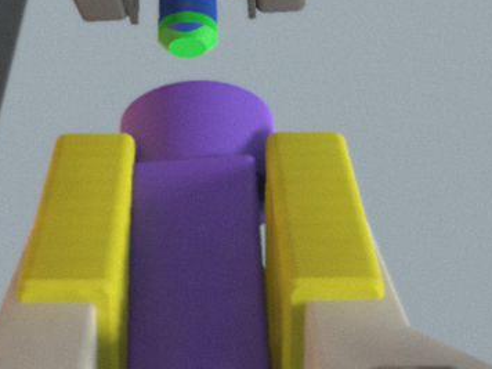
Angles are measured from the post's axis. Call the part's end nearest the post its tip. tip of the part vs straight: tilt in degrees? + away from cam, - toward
+4°
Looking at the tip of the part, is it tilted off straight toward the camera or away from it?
Away
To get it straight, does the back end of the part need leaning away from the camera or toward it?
Away from the camera
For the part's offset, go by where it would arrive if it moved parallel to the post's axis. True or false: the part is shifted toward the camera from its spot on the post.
True
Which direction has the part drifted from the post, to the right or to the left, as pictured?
It has drifted to the right.
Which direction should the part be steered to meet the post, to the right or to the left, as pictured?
It should be steered to the left.
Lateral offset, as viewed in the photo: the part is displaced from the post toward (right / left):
Right
